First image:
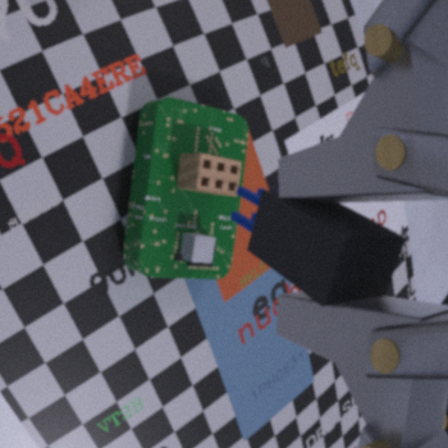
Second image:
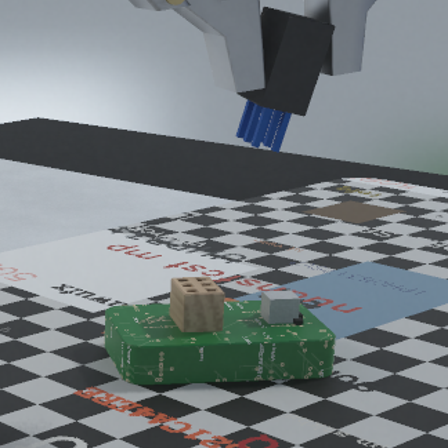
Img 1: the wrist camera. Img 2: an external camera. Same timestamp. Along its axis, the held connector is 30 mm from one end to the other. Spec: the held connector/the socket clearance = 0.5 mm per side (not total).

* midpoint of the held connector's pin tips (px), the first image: x=257, y=204
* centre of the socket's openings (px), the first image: x=220, y=175
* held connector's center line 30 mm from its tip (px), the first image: x=367, y=271
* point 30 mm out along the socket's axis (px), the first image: x=294, y=180
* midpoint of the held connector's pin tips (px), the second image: x=256, y=144
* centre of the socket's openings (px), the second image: x=197, y=284
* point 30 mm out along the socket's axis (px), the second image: x=203, y=170
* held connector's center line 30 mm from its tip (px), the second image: x=298, y=16
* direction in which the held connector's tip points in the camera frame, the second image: [-0.23, 0.91, 0.35]
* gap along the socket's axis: 40 mm
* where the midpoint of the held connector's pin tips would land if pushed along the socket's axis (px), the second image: x=246, y=306
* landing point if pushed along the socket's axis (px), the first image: x=156, y=191
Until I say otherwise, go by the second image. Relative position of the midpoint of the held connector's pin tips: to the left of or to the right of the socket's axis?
right
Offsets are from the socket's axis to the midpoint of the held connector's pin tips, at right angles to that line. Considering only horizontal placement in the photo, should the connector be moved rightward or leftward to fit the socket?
It should be moved leftward.
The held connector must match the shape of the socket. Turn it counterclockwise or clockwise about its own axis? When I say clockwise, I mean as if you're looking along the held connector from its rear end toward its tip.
clockwise
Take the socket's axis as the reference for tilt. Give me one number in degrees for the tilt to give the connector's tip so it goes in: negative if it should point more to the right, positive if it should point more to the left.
-14°
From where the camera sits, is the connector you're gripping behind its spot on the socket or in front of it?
In front
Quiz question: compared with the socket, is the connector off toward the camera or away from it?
Toward it
